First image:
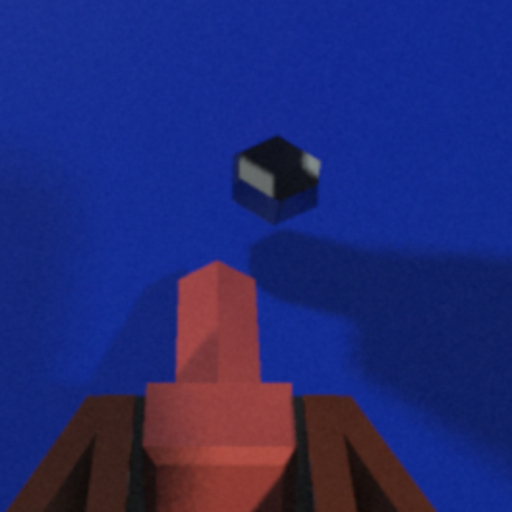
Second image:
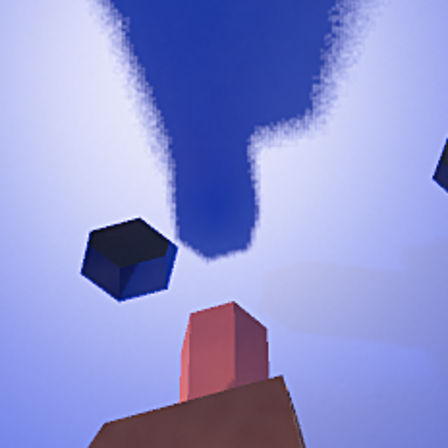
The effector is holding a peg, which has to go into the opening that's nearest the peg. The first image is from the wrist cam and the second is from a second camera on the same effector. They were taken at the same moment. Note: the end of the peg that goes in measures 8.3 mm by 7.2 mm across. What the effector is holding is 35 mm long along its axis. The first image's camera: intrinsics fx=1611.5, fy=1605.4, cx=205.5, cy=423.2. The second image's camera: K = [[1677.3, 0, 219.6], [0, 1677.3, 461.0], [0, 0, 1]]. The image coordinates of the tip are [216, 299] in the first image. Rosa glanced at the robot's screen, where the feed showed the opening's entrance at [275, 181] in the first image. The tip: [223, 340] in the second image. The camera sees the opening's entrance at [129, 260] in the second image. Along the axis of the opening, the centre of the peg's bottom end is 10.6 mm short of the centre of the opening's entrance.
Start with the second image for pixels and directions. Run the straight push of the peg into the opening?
Not yet. Tilt the peg's back end 2.1° to the right and 7.6° away from the viewer, pivoting on its tip. Shift the peg 8.6 mm to the left and 1.9 mm toward the viewer. Then slide it straight in.

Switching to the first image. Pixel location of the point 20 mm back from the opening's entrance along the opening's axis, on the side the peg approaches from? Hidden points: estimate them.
[252, 275]

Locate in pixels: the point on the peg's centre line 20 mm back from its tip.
[218, 412]

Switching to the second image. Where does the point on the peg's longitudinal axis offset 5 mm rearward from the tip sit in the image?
[224, 367]

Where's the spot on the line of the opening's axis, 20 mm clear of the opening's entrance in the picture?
[128, 389]

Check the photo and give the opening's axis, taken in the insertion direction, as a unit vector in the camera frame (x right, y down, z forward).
[-0.04, -0.65, 0.76]

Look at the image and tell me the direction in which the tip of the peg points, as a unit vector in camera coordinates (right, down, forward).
[0.00, -0.55, 0.84]

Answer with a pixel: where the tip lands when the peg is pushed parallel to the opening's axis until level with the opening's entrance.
[219, 274]

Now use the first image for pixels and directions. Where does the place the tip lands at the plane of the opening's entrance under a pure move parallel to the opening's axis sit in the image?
[230, 249]

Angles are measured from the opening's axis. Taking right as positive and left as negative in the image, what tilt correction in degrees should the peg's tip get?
7.7°

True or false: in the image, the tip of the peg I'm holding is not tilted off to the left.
False
